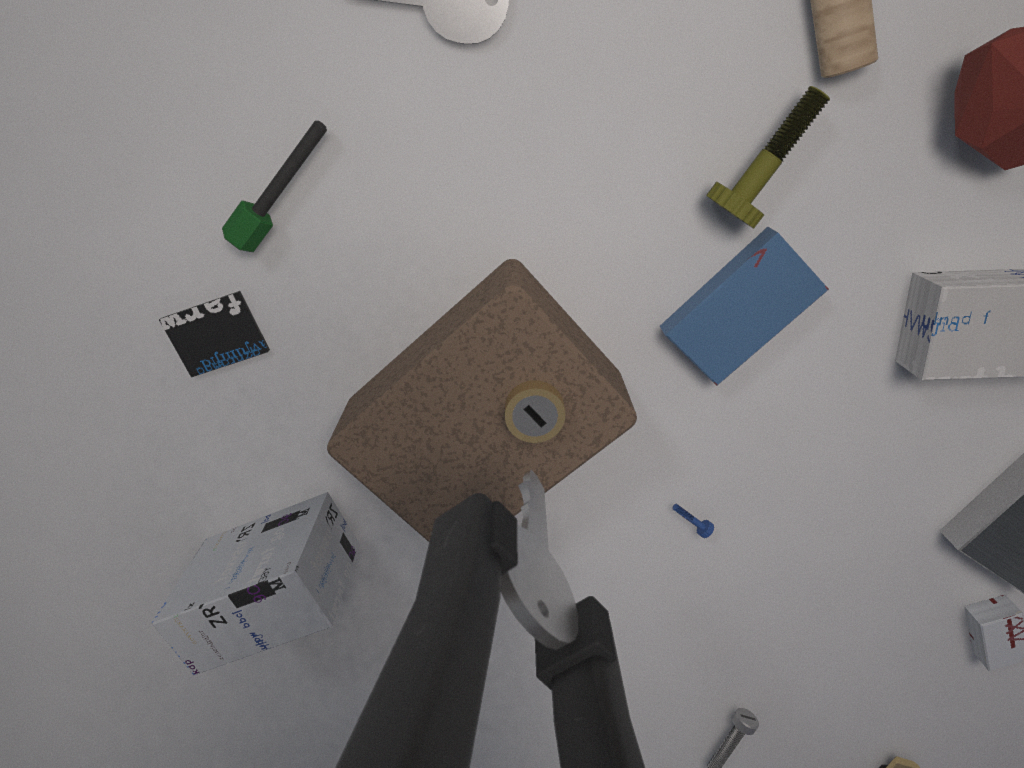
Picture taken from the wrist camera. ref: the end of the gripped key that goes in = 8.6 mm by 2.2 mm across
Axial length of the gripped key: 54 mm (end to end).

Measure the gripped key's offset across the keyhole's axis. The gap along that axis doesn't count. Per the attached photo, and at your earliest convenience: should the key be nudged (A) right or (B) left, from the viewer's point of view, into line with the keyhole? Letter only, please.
A
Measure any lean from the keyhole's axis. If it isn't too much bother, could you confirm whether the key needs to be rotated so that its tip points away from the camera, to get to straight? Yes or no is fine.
Yes
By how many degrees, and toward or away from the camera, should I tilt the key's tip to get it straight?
4 degrees, away from the camera.
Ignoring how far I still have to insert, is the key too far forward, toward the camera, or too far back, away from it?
It's too far forward.
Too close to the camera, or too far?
Too close.
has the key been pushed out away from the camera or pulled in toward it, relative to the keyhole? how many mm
pulled in toward the camera, 3 mm
